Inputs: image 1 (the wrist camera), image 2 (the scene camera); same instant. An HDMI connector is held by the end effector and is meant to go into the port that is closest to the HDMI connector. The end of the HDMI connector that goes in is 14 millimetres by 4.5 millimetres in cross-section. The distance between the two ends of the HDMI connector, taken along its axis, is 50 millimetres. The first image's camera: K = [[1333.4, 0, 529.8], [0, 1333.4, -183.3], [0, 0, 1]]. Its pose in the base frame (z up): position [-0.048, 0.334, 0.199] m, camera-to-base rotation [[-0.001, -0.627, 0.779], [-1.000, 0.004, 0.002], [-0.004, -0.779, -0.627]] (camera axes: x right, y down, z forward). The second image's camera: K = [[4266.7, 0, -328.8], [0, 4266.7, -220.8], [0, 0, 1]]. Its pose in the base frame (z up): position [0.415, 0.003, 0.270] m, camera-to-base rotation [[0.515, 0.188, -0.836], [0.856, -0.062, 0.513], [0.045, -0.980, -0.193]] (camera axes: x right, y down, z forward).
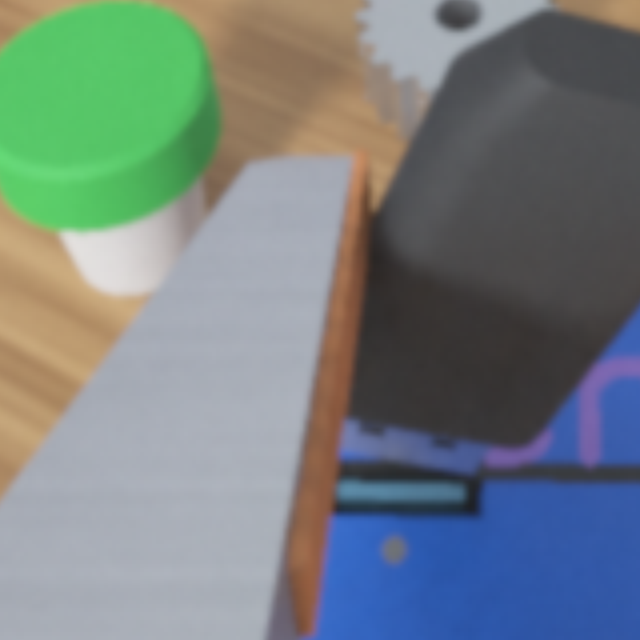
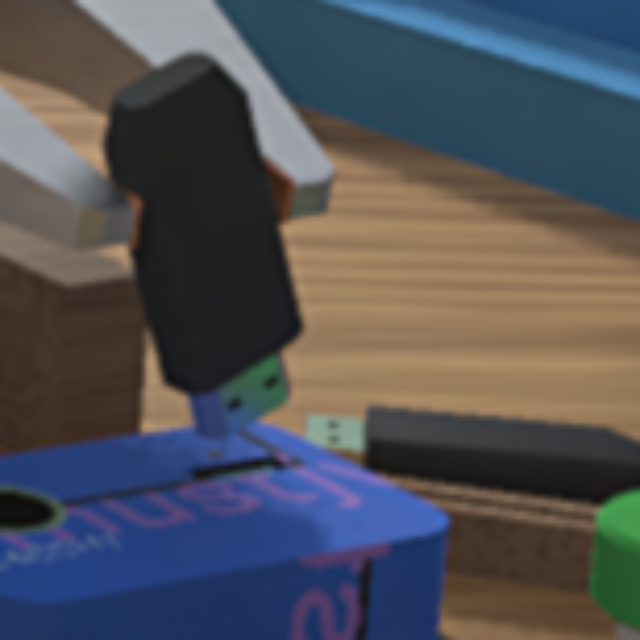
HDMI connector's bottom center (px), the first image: [394, 434]
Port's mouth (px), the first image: [400, 487]
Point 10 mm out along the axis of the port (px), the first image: [392, 431]
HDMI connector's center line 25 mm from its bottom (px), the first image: [494, 277]
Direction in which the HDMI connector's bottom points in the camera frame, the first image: [-0.35, 0.73, 0.58]
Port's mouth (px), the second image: [239, 468]
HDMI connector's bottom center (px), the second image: [249, 415]
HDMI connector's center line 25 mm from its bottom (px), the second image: [207, 251]
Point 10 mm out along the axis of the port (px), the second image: [245, 395]
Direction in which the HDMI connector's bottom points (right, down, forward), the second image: [0.26, 0.89, 0.37]
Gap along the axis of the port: 7.6 mm
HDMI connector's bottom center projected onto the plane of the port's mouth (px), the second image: [244, 471]
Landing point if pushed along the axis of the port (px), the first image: [400, 476]
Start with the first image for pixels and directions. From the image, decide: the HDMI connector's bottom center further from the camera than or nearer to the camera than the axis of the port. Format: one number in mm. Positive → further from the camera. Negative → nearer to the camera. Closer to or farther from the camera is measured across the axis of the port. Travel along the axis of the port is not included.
0.9
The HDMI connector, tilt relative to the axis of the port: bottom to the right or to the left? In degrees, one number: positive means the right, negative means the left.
-21
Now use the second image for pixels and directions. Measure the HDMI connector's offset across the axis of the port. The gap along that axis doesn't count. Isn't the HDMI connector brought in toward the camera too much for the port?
Yes
